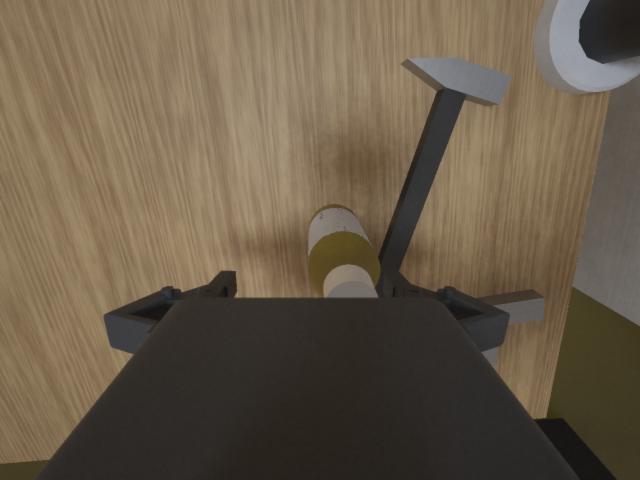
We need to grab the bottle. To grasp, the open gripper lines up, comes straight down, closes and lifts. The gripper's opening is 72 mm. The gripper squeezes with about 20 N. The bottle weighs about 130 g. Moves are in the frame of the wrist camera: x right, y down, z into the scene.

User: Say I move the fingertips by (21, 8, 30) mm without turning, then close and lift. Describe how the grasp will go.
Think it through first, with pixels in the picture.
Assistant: Open fingertips: (286, 288) and (409, 288)
Their height above the table: 112 mm
Way in: clear.
The fingers overlap it by 24 mm from their tips.
Width at the pads: 28 mm
Once gripped, the pads press on it about 15° from head-on.
Weight: about 130 g
Center of mass: (339, 251), 3 mm horizontally from the middle of where it's gripped
The pads can hold that.
Answer: It's held firmly, and lifts cleanly.
